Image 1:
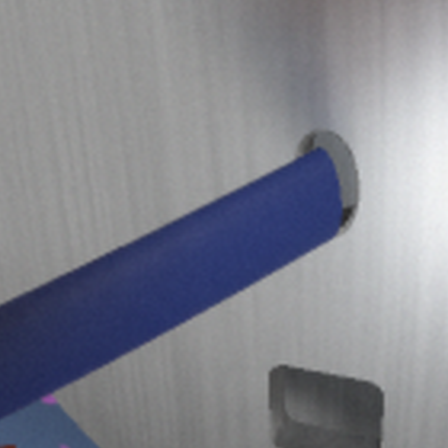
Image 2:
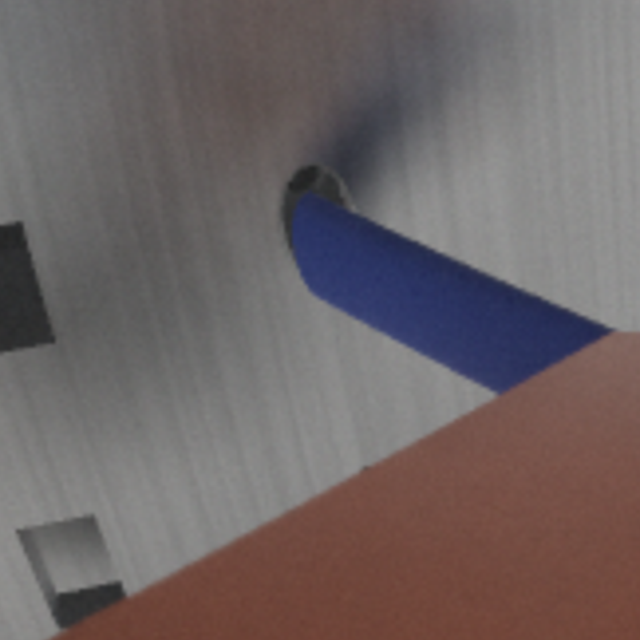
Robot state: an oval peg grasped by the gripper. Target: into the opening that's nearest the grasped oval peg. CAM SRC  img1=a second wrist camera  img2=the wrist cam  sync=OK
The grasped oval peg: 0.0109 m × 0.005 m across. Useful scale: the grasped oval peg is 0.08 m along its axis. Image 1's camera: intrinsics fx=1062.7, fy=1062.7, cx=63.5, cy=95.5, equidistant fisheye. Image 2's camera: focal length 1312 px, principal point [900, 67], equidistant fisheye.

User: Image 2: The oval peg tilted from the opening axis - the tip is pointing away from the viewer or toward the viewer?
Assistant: toward
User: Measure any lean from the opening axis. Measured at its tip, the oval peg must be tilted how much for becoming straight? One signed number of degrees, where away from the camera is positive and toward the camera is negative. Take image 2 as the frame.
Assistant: +3°
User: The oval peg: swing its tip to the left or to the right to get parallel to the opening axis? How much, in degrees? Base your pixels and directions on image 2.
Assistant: right, 29°
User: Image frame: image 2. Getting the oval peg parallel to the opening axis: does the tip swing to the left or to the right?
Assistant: right
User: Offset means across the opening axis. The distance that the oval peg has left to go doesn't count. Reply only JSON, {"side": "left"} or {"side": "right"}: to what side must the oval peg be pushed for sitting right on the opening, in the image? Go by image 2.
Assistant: {"side": "right"}
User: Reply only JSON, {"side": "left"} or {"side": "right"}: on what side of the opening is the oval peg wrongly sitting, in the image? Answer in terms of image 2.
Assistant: {"side": "left"}
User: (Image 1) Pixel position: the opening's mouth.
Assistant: [325, 185]
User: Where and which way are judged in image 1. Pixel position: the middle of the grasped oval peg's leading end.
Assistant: [324, 194]
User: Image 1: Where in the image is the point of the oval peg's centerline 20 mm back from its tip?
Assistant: [173, 275]
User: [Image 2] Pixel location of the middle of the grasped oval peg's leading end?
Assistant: [317, 247]
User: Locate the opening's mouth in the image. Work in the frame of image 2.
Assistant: [319, 229]
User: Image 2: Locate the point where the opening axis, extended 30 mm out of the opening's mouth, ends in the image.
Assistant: [381, 415]
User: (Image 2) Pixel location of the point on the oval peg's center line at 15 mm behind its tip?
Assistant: [423, 301]
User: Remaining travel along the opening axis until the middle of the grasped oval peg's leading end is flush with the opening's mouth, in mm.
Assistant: 2.5 mm
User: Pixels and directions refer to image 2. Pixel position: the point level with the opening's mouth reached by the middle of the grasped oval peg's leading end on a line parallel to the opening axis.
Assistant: [313, 234]
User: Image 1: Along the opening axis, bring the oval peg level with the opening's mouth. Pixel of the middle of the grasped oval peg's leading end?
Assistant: [331, 183]
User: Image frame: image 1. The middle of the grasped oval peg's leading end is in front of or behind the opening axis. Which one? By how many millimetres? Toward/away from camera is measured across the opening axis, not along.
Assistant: in front, 0.6 mm
